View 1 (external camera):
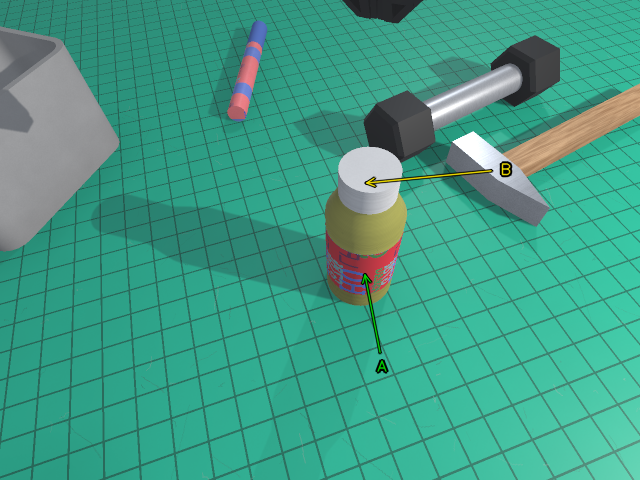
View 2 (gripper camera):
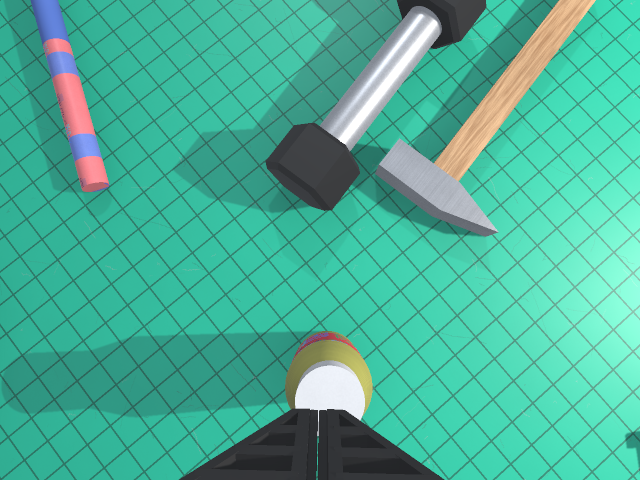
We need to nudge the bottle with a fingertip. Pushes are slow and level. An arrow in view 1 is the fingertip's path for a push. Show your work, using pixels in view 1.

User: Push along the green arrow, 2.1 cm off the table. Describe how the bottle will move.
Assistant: Center of mass: [362, 238]
Path: [380, 352] to [365, 274]
The push is 2.1 cm up, and the edge of the base is 2.0 cm past the center of mass.
Tipping takes table friction over about 1.0, and most tables have less.
Answer: It slides along, and stays upright.
